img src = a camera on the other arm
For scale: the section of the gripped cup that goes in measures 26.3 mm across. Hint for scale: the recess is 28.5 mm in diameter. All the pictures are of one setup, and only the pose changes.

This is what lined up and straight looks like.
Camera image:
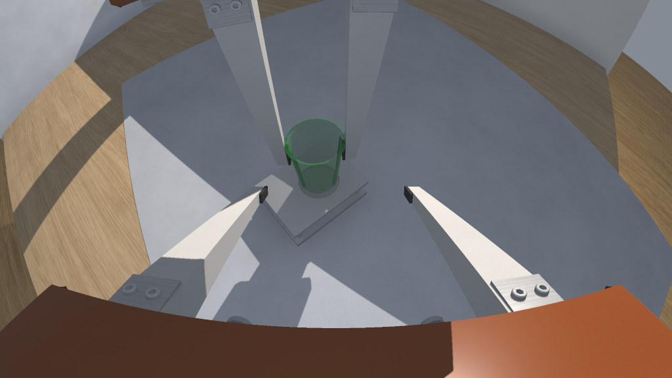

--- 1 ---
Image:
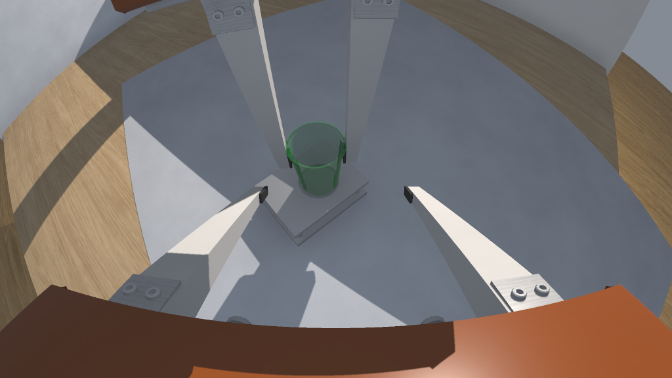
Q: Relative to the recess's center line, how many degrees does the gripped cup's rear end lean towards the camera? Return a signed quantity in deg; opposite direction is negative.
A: 0

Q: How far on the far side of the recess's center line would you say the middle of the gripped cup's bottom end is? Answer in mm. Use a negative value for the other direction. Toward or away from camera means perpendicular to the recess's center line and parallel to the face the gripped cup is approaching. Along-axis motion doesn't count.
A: -0.4

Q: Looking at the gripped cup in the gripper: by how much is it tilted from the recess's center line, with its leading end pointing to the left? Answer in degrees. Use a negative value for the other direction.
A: 0

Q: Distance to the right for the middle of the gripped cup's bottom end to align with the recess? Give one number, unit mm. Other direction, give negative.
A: -0.5
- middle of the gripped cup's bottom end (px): [319, 179]
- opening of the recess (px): [318, 180]

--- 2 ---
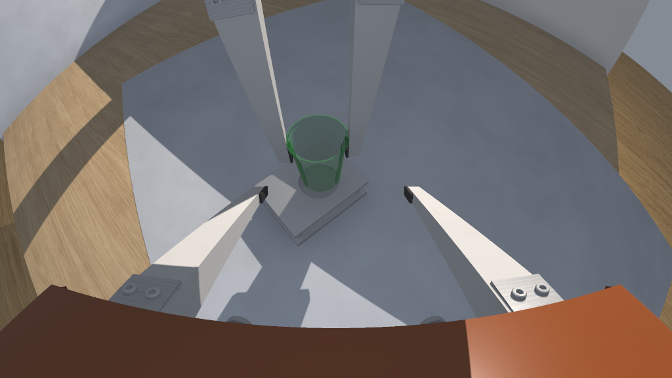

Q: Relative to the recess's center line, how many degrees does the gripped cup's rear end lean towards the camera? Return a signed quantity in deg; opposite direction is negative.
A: 0

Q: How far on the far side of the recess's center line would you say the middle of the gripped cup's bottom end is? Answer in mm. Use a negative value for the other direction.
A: -1.4

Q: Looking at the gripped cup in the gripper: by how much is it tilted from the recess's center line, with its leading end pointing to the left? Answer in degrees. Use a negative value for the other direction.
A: 0

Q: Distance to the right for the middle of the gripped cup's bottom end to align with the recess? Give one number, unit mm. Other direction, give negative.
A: -1.7
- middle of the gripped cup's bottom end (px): [320, 174]
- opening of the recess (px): [318, 180]
